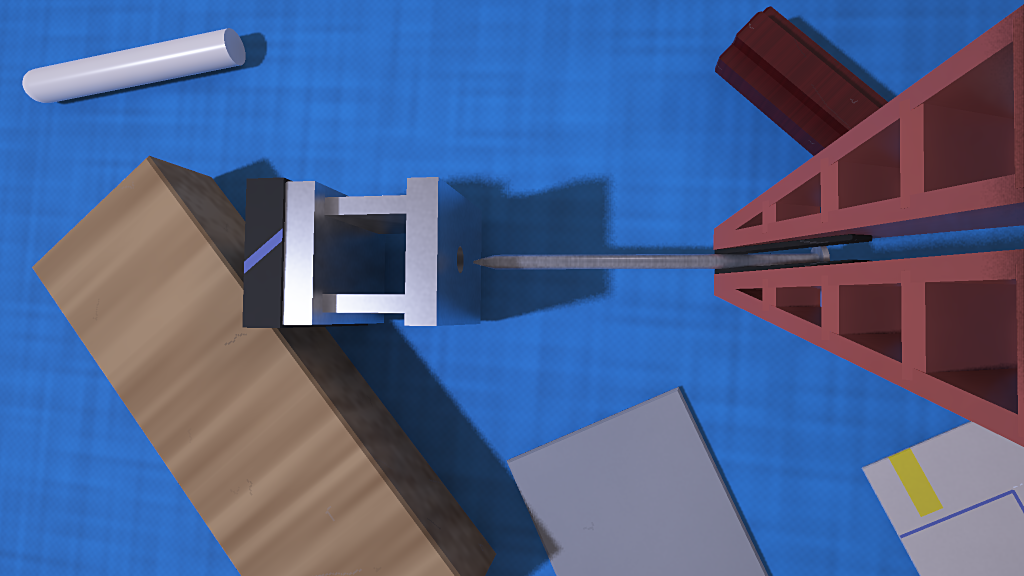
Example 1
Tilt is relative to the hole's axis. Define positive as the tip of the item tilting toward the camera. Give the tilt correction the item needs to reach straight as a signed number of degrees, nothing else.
-6
